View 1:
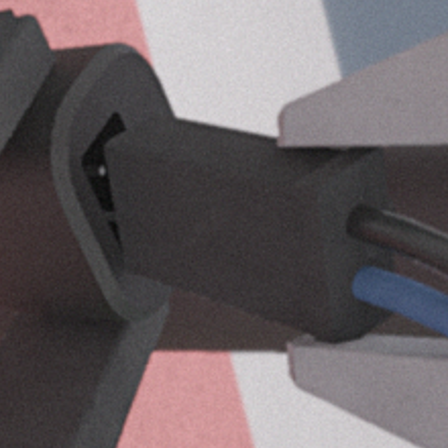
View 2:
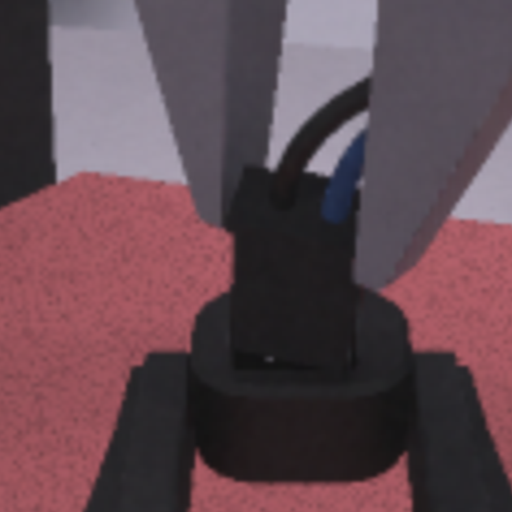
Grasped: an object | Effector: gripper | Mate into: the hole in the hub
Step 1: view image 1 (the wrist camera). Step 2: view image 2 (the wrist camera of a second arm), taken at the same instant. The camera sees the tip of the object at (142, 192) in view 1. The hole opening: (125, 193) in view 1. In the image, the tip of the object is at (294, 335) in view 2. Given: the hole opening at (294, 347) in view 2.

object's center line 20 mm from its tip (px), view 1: (317, 240)
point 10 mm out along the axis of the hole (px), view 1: (217, 193)
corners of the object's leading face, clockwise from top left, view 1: (100, 143), (159, 109), (180, 239), (124, 275)
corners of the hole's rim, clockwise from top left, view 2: (233, 325), (354, 325), (357, 369), (231, 369)
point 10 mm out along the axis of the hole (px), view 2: (294, 283)
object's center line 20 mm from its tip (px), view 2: (305, 231)
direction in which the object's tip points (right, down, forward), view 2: [-0.06, 0.72, 0.69]
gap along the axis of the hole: 0.19 cm
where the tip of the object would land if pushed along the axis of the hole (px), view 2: (294, 347)
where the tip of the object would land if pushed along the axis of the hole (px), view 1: (125, 193)
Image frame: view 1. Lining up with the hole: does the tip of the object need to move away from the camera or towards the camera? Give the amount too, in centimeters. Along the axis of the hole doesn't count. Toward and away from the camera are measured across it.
0.00 cm
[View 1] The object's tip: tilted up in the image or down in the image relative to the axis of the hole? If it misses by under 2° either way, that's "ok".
up
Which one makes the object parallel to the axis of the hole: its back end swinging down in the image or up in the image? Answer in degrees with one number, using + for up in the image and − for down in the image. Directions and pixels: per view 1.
12
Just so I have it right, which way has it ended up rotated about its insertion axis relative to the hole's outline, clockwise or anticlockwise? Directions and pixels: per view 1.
Clockwise
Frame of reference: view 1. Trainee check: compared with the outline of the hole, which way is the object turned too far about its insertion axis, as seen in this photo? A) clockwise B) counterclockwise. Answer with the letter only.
A
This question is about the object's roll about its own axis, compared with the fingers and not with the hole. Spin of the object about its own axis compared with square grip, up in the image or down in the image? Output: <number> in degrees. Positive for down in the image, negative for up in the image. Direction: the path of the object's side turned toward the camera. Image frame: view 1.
21
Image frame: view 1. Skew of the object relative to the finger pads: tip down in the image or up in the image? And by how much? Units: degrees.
up, 11°
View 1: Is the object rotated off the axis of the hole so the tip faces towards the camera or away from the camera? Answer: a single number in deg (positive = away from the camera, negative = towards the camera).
10
